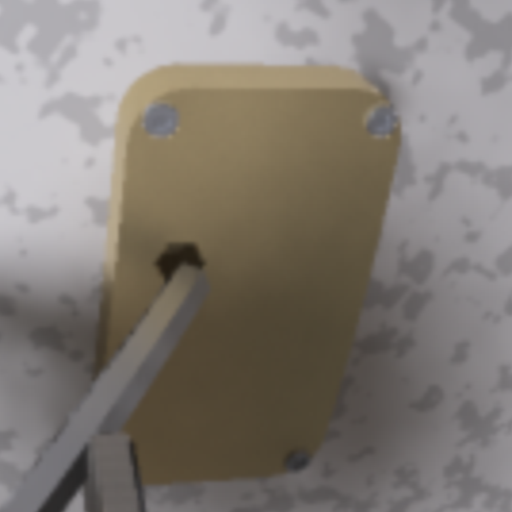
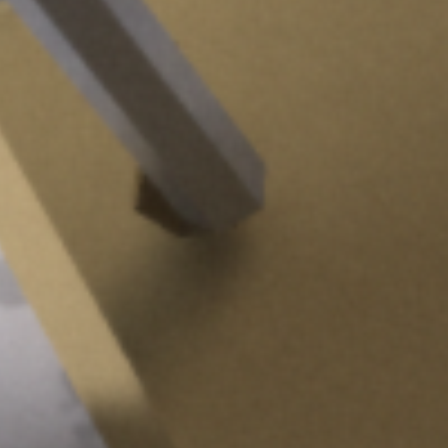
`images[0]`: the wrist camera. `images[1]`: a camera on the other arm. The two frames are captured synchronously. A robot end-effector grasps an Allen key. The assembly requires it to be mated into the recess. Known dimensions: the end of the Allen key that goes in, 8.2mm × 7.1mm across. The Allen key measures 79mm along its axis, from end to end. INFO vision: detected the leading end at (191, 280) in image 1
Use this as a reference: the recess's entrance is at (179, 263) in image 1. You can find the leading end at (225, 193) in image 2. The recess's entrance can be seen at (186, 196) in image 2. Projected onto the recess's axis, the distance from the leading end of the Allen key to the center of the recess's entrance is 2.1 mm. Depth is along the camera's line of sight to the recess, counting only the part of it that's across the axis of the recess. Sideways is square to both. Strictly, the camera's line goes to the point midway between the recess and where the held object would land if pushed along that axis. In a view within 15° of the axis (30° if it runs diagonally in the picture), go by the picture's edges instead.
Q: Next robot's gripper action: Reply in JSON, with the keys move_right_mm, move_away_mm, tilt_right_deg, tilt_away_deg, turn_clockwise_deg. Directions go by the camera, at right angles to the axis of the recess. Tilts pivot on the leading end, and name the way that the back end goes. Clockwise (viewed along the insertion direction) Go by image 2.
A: {"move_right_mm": -3.1, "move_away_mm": 1.0, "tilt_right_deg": 26, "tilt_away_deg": 22, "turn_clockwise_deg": 0}

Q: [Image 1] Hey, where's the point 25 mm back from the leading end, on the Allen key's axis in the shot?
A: (137, 361)

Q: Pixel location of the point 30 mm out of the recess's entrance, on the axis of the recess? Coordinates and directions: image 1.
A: (217, 366)

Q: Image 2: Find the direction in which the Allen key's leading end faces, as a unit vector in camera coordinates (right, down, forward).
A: [0.53, 0.49, 0.69]

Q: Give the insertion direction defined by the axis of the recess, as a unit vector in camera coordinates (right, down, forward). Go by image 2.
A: [0.02, 0.75, 0.66]

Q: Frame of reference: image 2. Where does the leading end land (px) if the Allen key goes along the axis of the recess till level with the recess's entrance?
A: (221, 211)

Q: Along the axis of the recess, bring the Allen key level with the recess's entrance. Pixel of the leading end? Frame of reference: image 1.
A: (189, 274)

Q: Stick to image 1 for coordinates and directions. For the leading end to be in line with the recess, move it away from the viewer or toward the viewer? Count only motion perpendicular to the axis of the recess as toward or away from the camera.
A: Toward
